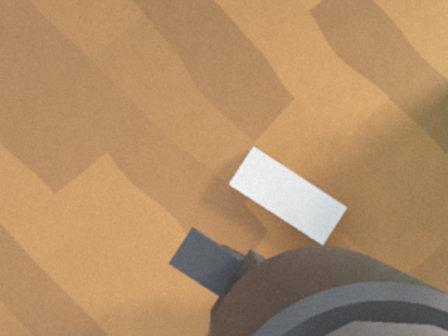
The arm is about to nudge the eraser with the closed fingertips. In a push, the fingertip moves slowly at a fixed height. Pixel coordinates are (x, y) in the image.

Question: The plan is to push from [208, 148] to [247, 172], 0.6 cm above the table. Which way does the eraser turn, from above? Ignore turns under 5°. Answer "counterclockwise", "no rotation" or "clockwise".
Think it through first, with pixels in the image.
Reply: In the image, it goes mostly right.
The center of mass is at [286, 195].
The push's line passes through the center of mass.
Pushing right, through the center of mass, slides it with almost no turn.
Answer: no rotation
